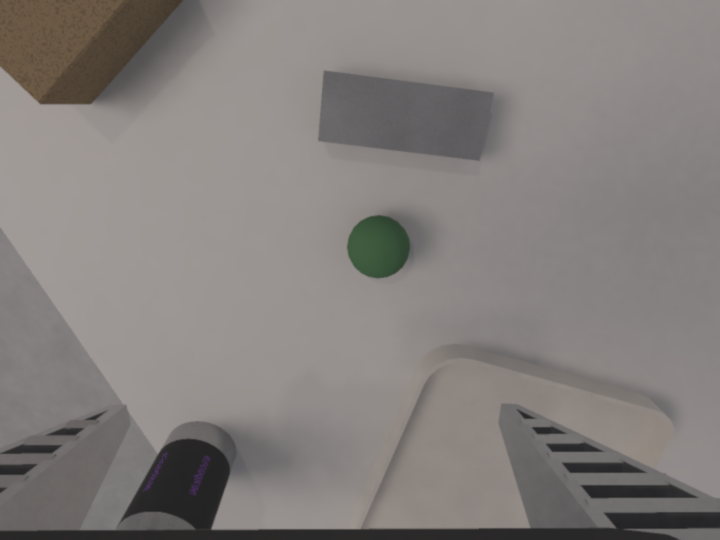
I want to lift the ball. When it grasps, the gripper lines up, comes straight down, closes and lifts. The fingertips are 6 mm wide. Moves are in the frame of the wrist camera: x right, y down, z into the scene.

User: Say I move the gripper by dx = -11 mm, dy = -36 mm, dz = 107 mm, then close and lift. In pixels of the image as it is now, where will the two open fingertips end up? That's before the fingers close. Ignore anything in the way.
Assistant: (223, 266) and (406, 266)

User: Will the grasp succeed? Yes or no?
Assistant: No

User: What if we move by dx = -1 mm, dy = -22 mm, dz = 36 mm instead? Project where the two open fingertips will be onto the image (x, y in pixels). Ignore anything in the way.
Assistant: (183, 309) and (459, 309)

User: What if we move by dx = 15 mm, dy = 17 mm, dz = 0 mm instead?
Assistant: (191, 486) and (561, 485)

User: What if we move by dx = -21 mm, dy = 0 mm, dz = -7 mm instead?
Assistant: (16, 424) and (416, 423)

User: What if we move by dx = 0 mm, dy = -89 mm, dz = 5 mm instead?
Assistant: (139, 50) and (493, 52)

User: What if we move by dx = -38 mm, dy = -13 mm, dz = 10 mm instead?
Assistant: (2, 351) and (343, 351)

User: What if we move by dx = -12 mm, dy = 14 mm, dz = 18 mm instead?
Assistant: (118, 443) and (436, 442)

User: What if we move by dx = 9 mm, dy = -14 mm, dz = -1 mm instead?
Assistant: (164, 354) and (539, 354)
